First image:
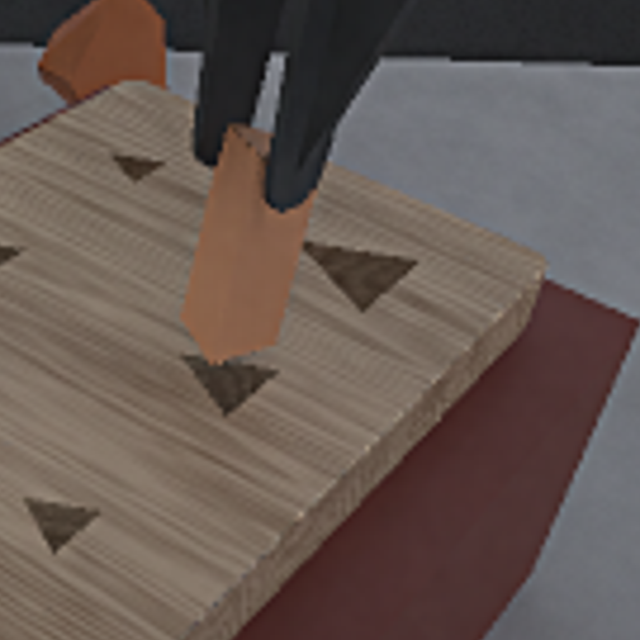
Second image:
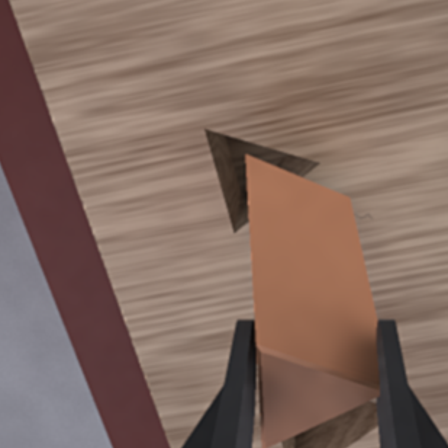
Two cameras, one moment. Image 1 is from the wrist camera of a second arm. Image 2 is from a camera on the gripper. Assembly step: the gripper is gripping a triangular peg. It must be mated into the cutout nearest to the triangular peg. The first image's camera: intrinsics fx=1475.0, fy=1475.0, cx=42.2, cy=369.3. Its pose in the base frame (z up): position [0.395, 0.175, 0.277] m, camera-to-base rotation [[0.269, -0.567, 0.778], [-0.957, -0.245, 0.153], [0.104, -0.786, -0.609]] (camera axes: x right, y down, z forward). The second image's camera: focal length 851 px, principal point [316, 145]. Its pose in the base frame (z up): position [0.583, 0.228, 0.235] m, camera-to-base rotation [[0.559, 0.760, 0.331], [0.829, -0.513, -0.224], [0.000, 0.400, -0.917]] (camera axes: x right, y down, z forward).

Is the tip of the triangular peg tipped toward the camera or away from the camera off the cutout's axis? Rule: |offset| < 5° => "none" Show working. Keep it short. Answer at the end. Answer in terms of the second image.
Tip at [282, 199]
30 mm back along its center line: [296, 329]
If it were straight, that would be at [274, 301]
The difference has a component of 27.9 px away from the camera
At about 6.13 px/mm, that's 27.9 / 6.13 = 4.6 mm
Its back end leans asin(4.6 / 30) = 9° that way, so its tip points toward the camera
So: Toward
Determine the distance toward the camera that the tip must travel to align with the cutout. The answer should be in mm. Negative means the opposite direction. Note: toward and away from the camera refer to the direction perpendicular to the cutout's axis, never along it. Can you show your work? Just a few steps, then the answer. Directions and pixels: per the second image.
The second image: tip at [282, 199], cutout at [253, 176]
The first image: tip at [221, 343], cutout at [228, 379]
Let g be the gap along the axis, d the offset away from the second image's camera, and s the offset to the right in the second image
s ≈ 5.4 mm
In the second image it looks 3.2 mm out along the axis: 0.44 g + 0.9 d - 0.04 s = 3.2
In the first image it looks 6.6 mm out along the axis: 0.8 g + 0.43 d + 0.41 s = 6.6
Solving: g = 4.7 mm, d = 1.5 mm
So: 1.5
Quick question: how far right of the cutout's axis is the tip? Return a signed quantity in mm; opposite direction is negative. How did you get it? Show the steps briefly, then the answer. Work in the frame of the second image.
Tip at [282, 199], cutout at [253, 176]
Gap along the axis ≈ 4.6 mm
Pushed straight in, it lands at [283, 187]
Its miss has a component of 31.3 px right
Scale that way ≈ 5.81 px/mm
Offset = 31.3 / 5.81 = 5.4 mm
So: 5.4
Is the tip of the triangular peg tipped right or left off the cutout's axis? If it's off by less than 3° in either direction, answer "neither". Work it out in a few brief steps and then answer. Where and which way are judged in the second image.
Tip at [282, 199]
30 mm back along its center line: [296, 329]
If it were straight, that would be at [274, 301]
The difference has a component of 26.3 px right
At about 7.29 px/mm, that's 26.3 / 7.29 = 3.6 mm
Its back end leans asin(3.6 / 30) = 7° that way, so its tip points left
So: Left
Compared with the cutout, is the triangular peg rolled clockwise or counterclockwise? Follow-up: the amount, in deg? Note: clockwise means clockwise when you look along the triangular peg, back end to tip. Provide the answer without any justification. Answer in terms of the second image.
Clockwise, 12°
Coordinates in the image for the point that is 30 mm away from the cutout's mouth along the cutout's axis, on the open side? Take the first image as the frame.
[257, 251]
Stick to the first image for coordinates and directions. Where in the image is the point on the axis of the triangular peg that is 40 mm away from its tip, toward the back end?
[268, 152]
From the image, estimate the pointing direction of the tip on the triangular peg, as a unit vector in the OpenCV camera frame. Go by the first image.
[-0.16, 0.88, 0.45]
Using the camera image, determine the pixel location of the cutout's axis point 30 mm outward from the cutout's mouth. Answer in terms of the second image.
[238, 269]
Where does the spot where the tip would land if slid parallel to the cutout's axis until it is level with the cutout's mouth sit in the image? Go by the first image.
[217, 362]
